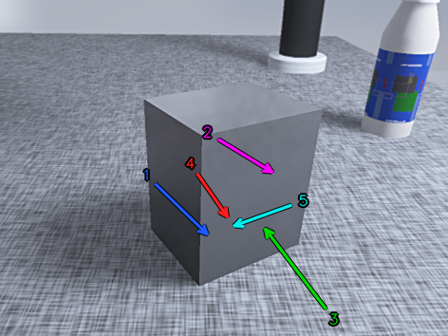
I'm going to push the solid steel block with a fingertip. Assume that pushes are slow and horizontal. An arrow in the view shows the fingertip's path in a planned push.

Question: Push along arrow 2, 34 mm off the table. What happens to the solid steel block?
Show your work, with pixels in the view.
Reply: The push goes from (218, 139) to (271, 171).
In the view, it goes mostly right.
The center of mass is at (226, 176). Projected to the push's height, it's at (226, 186).
The push's line passes above the center of mass.
Pushing right, above the center of mass, turns it clockwise.
Answer: It slides, and turns clockwise by about 30° (seen from above).
